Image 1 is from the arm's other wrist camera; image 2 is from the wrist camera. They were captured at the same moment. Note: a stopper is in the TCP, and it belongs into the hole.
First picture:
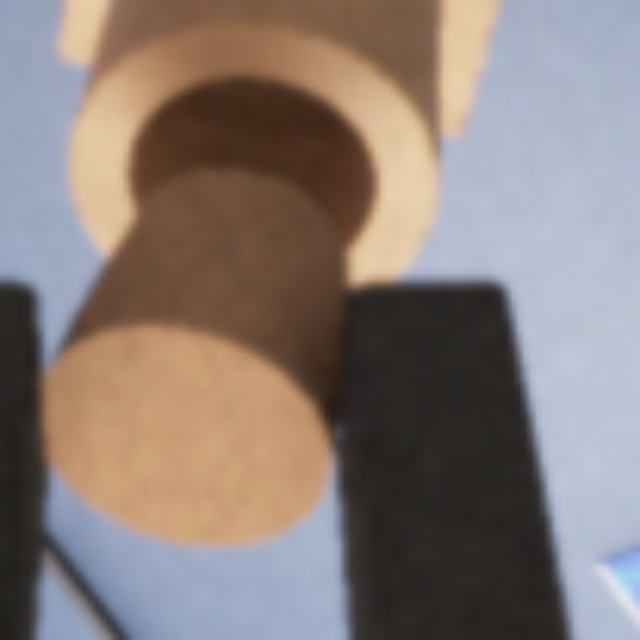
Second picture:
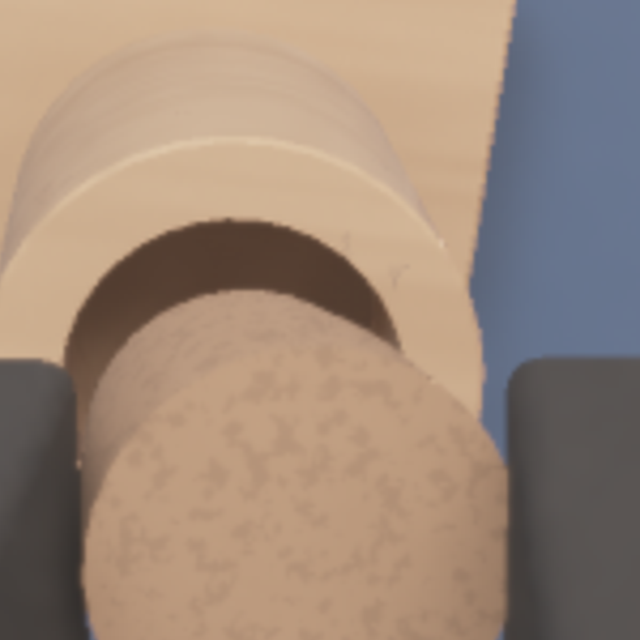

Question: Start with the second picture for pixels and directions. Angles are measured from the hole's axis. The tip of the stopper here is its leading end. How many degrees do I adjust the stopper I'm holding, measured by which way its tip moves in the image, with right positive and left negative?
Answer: 7°
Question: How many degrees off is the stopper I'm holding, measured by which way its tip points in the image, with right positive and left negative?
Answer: -7°
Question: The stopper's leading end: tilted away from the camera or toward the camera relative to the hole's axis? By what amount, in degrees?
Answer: away, 1°
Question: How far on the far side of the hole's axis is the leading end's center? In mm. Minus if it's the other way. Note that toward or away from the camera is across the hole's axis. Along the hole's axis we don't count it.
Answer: 0.2
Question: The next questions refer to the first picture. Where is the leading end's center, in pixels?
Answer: [240, 260]
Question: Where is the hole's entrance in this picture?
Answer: [251, 182]
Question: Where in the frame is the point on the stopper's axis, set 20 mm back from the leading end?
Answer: [189, 414]
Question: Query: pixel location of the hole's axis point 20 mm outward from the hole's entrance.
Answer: [231, 321]
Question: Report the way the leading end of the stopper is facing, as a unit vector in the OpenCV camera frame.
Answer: [0.22, -0.54, 0.81]
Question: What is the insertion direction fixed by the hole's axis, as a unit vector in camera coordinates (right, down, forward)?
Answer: [0.11, -0.53, 0.84]
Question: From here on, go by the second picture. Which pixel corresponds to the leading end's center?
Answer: [241, 443]
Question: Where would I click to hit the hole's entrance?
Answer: [234, 387]
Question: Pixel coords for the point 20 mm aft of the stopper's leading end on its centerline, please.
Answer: [296, 542]
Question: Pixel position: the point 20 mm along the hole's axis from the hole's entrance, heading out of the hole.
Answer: [247, 481]
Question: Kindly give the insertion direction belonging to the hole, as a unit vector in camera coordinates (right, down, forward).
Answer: [-0.12, -0.31, 0.94]
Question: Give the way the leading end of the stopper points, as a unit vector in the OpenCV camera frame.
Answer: [-0.23, -0.29, 0.93]
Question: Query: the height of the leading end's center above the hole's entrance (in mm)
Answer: 11.8 mm
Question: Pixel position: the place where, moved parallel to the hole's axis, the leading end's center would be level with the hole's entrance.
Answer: [234, 390]
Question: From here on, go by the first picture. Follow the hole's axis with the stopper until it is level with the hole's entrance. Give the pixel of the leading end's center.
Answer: [251, 180]
